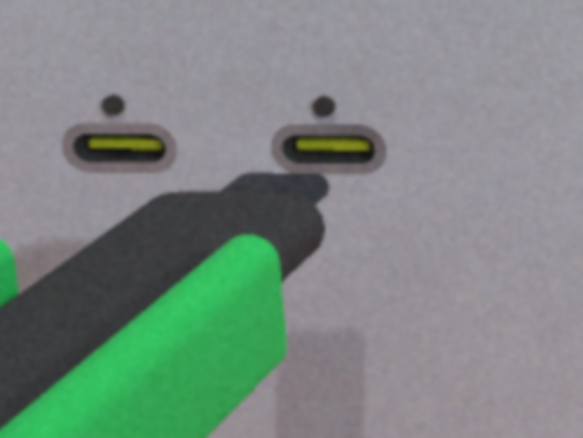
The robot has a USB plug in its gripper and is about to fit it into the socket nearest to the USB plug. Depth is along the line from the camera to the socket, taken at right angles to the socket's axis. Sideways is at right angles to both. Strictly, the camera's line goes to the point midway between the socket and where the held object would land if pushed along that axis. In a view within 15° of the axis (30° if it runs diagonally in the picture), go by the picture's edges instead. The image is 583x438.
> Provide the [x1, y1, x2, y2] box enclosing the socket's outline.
[282, 134, 375, 163]

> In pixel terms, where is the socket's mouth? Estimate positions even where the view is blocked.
(328, 149)

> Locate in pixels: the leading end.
(283, 184)

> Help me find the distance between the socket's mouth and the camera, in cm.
16.5 cm

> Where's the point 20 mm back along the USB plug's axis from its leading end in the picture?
(136, 304)

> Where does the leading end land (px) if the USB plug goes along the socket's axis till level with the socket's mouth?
(328, 148)

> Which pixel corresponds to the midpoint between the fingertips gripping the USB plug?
(127, 298)

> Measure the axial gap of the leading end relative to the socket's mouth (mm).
8

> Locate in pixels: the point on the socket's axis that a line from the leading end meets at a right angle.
(284, 185)
